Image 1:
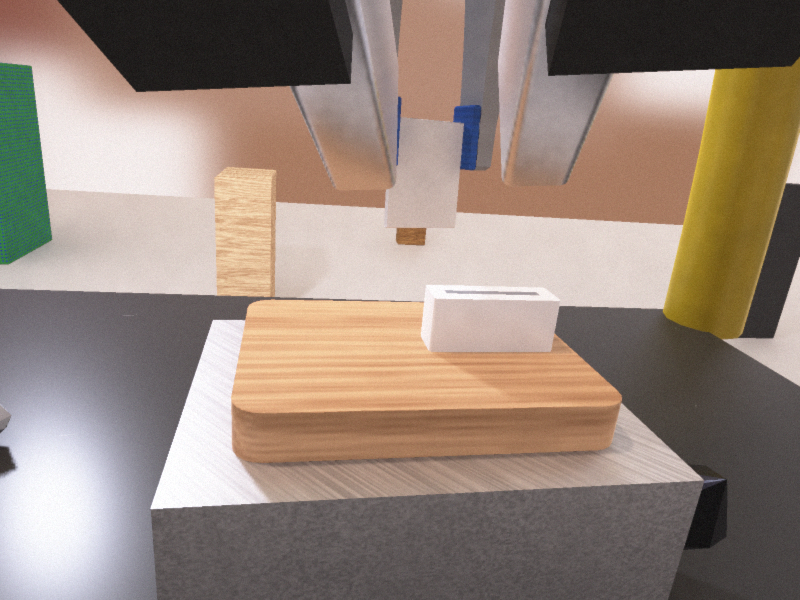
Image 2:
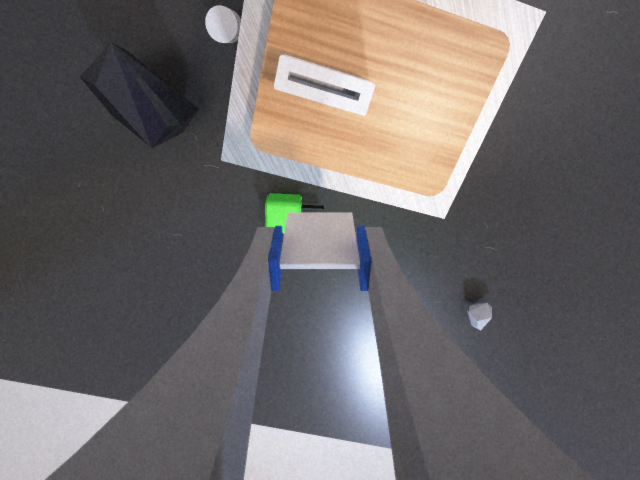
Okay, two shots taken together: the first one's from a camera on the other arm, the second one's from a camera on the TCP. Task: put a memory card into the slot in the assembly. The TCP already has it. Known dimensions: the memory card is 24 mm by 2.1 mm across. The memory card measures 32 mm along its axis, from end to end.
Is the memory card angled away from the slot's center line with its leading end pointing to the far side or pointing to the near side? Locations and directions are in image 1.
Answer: Near side
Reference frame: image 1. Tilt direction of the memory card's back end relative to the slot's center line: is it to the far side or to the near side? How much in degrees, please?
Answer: Far side, 4°
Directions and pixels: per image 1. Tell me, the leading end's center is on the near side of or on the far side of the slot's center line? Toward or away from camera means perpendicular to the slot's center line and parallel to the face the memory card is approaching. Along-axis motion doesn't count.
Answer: Far side
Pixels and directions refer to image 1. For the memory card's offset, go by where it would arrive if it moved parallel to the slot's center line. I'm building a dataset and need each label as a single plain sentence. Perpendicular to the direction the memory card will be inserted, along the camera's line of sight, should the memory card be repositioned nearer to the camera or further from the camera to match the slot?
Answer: It should be repositioned nearer to the camera.
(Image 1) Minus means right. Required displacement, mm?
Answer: -21.9 mm
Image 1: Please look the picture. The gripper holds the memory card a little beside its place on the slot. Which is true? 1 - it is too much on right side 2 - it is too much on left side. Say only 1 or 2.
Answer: 2
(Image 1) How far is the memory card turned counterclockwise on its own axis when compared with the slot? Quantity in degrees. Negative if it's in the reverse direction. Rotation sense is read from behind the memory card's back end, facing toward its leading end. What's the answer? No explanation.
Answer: 16
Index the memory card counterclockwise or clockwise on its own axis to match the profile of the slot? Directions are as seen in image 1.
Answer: Clockwise
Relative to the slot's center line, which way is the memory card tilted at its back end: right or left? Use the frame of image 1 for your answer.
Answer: Left
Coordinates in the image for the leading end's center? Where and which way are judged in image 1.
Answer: [420, 227]
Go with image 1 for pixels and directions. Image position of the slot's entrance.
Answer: [492, 292]
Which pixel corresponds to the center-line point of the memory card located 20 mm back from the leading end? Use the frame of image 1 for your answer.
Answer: [424, 161]
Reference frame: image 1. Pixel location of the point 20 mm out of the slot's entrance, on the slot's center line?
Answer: [504, 213]
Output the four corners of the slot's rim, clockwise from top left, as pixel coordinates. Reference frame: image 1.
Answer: [444, 290], [536, 292], [540, 295], [446, 293]
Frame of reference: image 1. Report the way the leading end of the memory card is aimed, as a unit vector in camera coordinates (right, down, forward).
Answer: [-0.06, 0.97, 0.25]
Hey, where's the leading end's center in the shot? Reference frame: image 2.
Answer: [319, 214]
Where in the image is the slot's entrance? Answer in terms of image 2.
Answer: [324, 86]
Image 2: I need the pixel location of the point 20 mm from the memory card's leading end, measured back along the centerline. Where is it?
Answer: [319, 244]
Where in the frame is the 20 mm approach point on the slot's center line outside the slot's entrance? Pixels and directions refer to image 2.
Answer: [326, 93]
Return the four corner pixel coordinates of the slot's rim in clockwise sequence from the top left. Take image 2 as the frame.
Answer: [289, 71], [360, 93], [358, 101], [287, 79]
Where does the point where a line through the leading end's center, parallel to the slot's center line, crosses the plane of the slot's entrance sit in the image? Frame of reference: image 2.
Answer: [319, 207]
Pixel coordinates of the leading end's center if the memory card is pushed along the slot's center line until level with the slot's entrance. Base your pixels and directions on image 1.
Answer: [418, 248]
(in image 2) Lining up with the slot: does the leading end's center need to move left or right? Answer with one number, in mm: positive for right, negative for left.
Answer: 1.7
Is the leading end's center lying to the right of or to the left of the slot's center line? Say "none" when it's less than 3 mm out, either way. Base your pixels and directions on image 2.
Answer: none
